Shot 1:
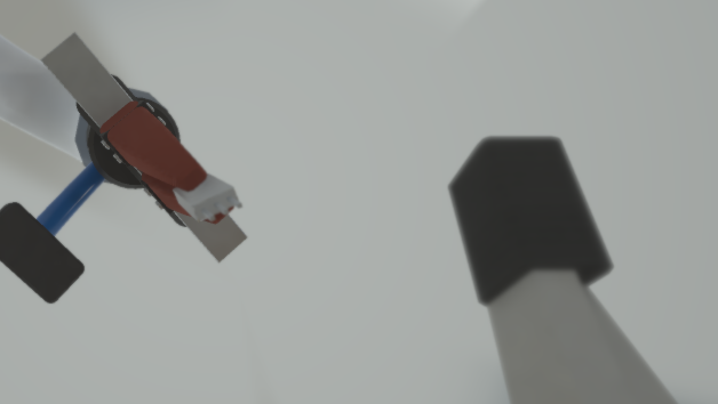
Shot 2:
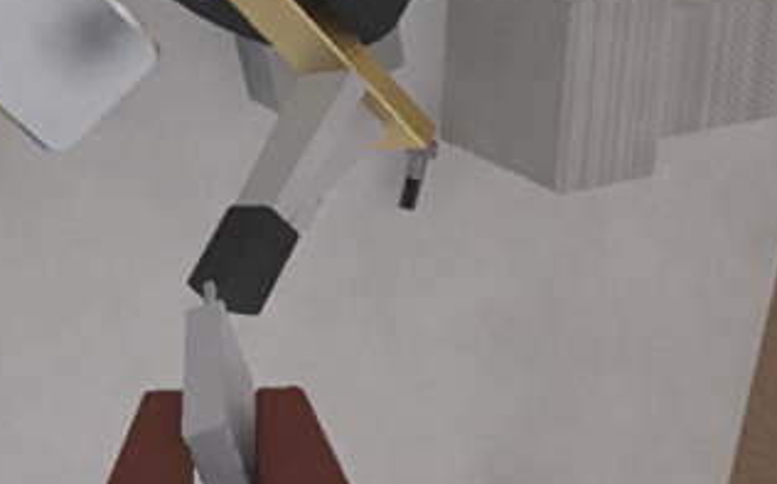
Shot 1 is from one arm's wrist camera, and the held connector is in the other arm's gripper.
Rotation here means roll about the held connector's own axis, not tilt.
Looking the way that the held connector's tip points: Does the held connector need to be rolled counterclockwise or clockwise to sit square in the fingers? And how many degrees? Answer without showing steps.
17° clockwise

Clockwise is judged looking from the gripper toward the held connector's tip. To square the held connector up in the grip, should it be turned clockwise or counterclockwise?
Clockwise
